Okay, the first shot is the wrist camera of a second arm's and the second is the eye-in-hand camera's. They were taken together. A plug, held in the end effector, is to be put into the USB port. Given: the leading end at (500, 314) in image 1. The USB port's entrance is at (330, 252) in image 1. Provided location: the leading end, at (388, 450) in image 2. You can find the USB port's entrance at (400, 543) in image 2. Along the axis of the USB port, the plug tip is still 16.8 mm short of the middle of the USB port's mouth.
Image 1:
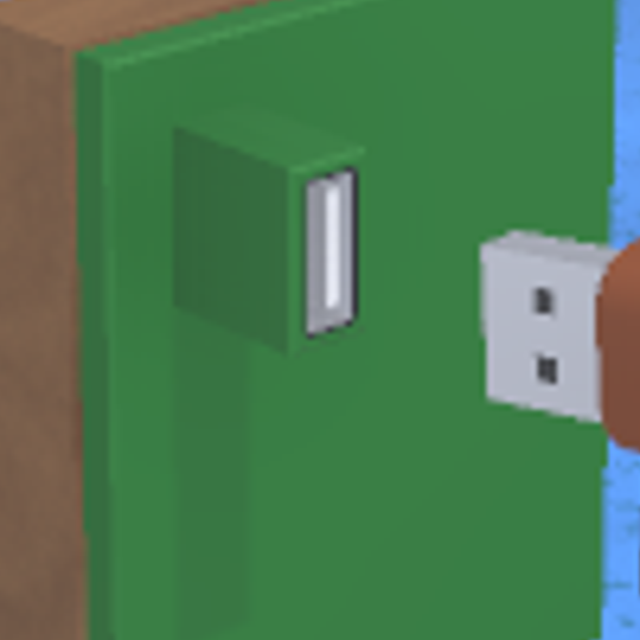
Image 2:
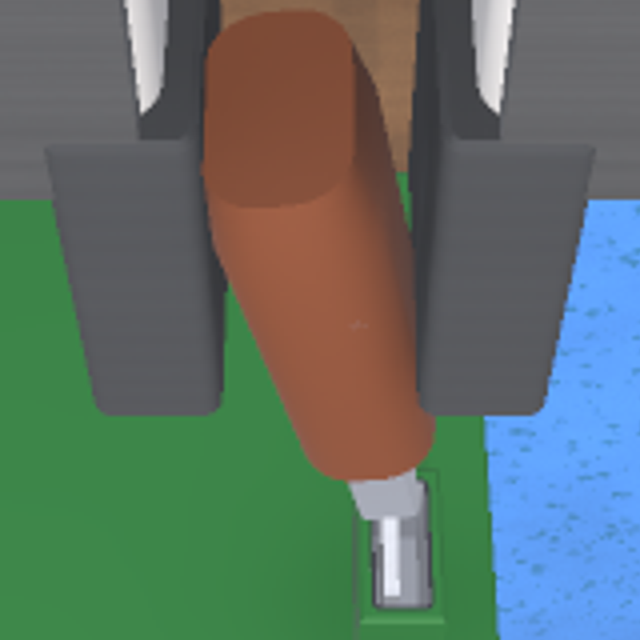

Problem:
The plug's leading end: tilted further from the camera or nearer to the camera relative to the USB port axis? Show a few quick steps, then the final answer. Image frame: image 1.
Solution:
Leading end at (500, 314)
10 mm back along its center line: (611, 336)
If it were straight, that would be at (595, 352)
The difference has a component of 10.5 px further from the camera
At about 8.99 px/mm, that's 10.5 / 8.99 = 1.2 mm
Its rear end leans asin(1.2 / 10) = 7° that way, so its leading end points nearer to the camera
So: nearer

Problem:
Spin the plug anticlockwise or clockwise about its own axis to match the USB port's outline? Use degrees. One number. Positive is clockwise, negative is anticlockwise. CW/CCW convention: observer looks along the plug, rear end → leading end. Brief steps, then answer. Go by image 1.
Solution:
Across its leading end, its midline runs from (496, 237) to (503, 390)
Matched to the USB port, that would run from (496, 237) to (503, 390)
So it's rolled about 0°
So: 0

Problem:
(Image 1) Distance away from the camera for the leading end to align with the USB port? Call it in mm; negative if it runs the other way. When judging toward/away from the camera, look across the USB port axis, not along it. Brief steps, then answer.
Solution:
Image 1: leading end at (500, 314), USB port at (330, 252)
Image 2: leading end at (388, 450), USB port at (400, 543)
Let g be the gap along the axis, d the offset away from image 1's camera, and s the offset downward in image 1
s ≈ -0.5 mm
In image 1 it looks 13.4 mm out along the axis: 0.71 g + 0.7 d = 13.4
In image 2 it looks -2.0 mm across the axis (right is positive): -0.93 d + 0.36 s = -2.0
Solving: g = 16.9 mm, d = 2.0 mm
So: -2.0

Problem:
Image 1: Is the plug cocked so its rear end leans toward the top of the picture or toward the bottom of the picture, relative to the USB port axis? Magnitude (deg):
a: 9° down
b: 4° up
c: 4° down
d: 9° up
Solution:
d

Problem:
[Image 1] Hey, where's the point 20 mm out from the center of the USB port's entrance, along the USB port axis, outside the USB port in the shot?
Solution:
(511, 325)

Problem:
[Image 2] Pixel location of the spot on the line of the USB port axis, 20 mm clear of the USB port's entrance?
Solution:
(415, 438)

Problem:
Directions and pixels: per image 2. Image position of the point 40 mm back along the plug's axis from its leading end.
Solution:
(303, 188)

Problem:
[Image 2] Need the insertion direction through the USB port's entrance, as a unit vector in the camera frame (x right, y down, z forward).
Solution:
[-0.01, 0.51, 0.86]

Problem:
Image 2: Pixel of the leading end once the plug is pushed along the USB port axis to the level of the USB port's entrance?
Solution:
(378, 537)

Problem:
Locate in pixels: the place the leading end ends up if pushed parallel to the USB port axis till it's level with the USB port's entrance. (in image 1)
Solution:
(349, 253)

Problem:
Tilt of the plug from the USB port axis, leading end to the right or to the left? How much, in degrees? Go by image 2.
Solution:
right, 10°

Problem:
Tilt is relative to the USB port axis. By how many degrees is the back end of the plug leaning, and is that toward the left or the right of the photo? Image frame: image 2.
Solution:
10°, toward the left.
